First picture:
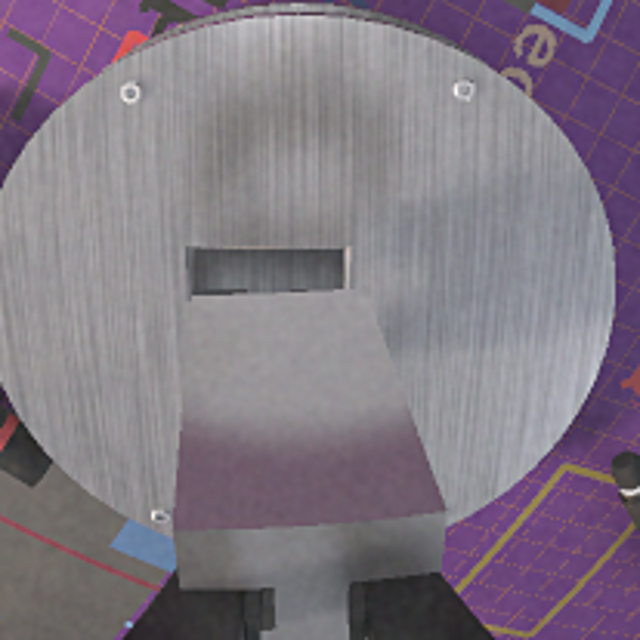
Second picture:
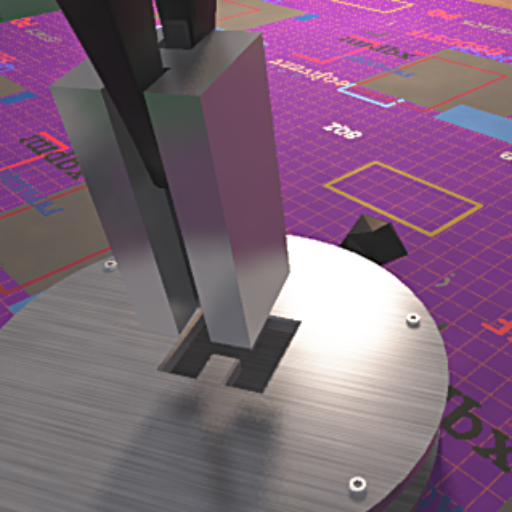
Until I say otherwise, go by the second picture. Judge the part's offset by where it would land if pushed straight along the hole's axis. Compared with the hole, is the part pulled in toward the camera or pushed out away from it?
Pulled in

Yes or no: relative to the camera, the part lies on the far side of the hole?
No

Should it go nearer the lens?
No

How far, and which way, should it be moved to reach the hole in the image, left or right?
2.0 mm right

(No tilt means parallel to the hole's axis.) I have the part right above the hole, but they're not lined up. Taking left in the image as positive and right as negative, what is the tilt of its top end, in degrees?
3°

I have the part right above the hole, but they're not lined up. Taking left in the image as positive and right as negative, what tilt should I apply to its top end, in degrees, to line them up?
-3°

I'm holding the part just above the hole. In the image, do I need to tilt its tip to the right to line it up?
No

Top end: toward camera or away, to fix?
away
